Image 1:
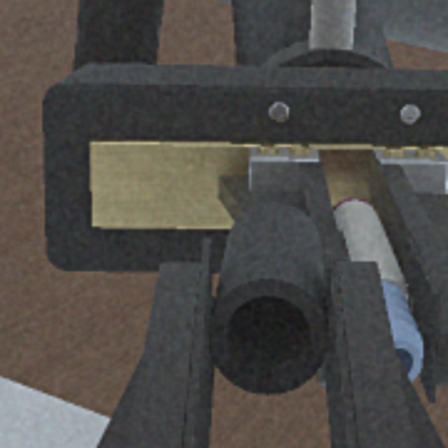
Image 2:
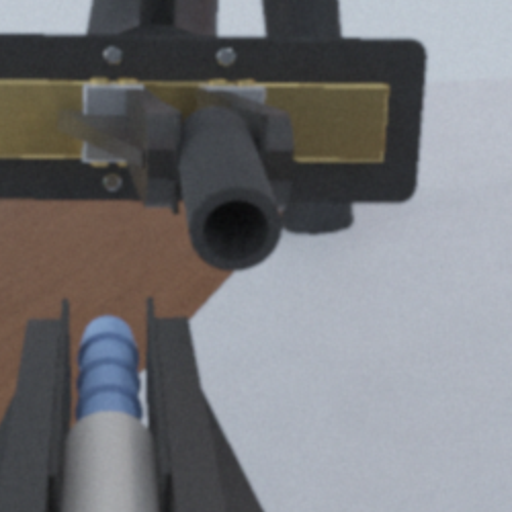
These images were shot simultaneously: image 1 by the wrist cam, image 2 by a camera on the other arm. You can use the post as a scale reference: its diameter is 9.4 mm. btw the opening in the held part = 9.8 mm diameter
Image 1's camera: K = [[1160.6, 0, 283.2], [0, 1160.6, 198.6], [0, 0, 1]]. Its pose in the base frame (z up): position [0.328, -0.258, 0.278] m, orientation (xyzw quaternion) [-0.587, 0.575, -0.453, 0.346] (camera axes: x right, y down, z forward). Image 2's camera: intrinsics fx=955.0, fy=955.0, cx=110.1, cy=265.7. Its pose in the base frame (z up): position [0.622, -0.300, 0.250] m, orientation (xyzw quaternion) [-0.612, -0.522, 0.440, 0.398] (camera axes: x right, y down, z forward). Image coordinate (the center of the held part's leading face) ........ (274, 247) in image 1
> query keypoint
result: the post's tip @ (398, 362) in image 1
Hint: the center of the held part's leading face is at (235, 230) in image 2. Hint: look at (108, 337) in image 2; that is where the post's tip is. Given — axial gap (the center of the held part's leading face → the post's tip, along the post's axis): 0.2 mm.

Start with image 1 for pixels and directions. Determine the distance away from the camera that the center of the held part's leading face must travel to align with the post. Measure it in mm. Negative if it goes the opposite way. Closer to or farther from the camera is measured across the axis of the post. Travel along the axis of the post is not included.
21.5
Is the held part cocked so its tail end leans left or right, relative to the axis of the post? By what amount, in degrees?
1° left
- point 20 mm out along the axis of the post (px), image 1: (414, 414)
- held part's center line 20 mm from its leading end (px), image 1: (271, 285)
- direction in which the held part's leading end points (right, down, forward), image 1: [0.01, -0.21, 0.98]
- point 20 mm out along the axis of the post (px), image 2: (107, 279)
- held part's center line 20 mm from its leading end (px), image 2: (223, 182)
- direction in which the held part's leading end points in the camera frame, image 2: [-0.01, 0.44, -0.90]
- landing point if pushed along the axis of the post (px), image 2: (235, 231)
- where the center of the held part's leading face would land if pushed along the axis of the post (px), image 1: (274, 247)
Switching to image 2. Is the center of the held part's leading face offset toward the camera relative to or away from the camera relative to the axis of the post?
toward
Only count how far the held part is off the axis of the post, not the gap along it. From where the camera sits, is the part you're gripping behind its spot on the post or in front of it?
In front
